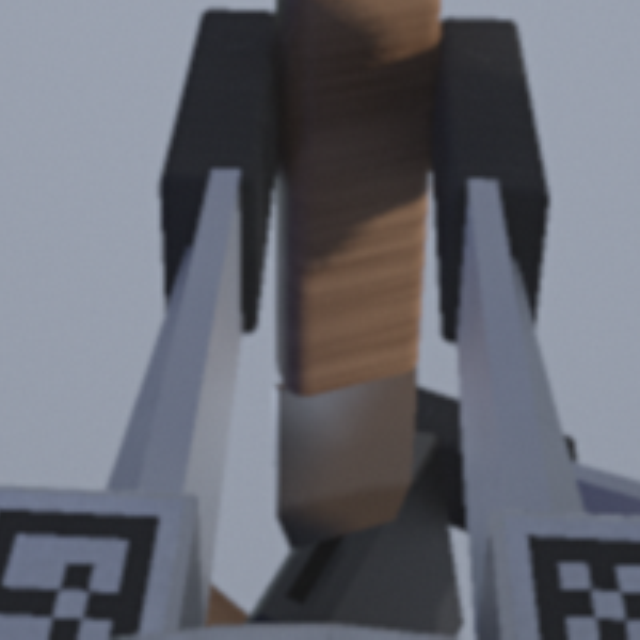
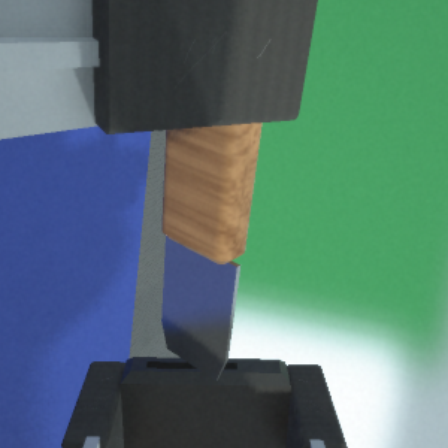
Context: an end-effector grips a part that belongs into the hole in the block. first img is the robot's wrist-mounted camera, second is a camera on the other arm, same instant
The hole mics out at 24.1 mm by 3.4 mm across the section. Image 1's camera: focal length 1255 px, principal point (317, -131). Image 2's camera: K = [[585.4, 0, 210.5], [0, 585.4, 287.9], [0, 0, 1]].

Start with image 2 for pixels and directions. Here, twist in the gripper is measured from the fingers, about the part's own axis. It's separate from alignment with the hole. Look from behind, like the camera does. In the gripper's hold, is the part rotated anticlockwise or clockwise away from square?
It's rotated anticlockwise by 21 degrees.

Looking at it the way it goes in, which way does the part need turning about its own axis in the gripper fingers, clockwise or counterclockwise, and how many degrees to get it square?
21° clockwise

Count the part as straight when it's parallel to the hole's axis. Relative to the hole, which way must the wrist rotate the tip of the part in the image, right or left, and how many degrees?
Right, 4 degrees

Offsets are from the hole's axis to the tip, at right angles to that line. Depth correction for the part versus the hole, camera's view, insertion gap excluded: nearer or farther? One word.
farther

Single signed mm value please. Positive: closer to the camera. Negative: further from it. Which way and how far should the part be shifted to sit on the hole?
-2.0

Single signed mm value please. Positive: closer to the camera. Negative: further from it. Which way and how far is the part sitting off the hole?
2.0

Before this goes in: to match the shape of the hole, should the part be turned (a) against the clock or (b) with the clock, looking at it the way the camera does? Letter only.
a

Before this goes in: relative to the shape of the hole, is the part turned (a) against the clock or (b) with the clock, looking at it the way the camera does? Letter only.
b

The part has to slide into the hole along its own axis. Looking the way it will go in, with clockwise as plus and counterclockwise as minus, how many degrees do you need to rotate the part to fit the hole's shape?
-41°

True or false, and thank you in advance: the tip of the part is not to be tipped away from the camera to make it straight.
True

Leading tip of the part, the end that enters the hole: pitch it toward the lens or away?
Toward the lens

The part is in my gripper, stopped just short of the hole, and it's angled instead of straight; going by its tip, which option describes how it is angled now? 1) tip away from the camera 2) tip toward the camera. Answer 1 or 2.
1
